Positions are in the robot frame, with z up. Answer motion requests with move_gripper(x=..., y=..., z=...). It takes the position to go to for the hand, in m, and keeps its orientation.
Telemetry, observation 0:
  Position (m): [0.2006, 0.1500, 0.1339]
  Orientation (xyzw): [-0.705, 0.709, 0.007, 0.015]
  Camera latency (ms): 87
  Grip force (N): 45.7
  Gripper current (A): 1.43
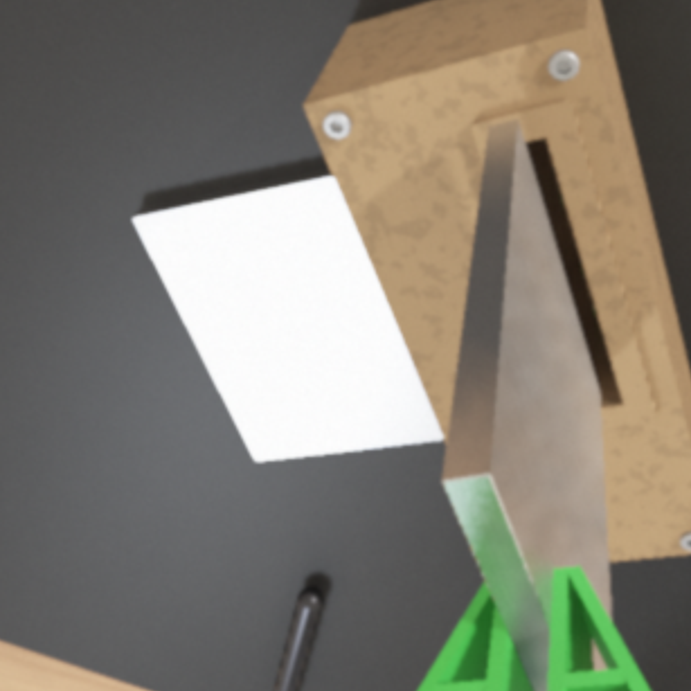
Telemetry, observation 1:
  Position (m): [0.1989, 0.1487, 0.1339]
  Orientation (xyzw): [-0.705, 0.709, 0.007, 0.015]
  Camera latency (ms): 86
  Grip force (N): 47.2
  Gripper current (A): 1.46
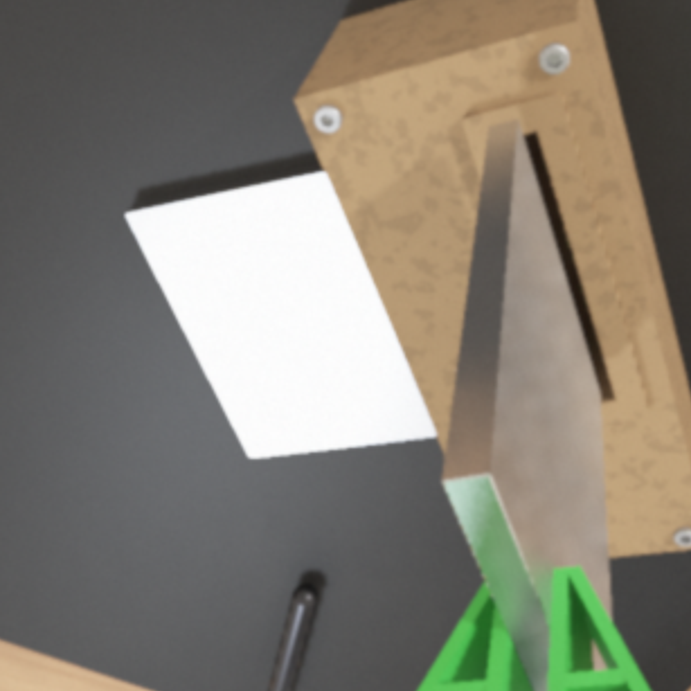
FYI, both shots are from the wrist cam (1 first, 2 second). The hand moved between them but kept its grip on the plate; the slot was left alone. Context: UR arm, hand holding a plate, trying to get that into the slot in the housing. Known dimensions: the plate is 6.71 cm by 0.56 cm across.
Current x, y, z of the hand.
[0.1989, 0.1487, 0.1339]

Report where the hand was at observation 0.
[0.2006, 0.1500, 0.1339]

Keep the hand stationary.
move_gripper(x=0.1989, y=0.1487, z=0.1339)

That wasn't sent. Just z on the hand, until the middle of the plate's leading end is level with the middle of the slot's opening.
move_gripper(x=0.1989, y=0.1487, z=0.1274)
